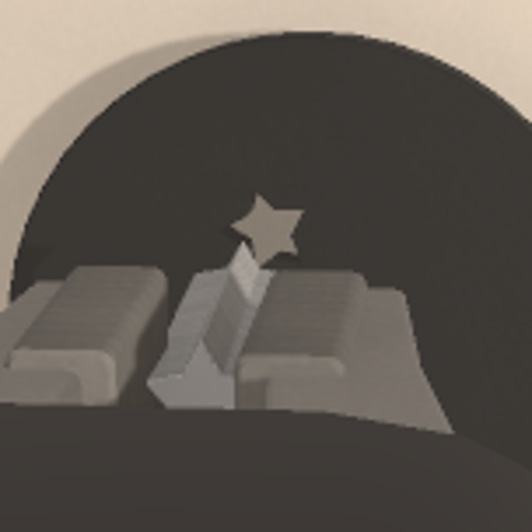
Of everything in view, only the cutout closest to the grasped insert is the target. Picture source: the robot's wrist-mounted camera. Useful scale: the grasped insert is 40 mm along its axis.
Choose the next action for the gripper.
Tilt the grasped insert's tail end 6° to the left, pivoting on its leading end. Roll it 16° anticlockwise, as seen from its tail end. Shift the grasped insert 3 mm to the left. Then slide it straight in.
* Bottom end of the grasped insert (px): (243, 289)
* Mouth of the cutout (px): (265, 234)
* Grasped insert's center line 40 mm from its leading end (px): (202, 400)
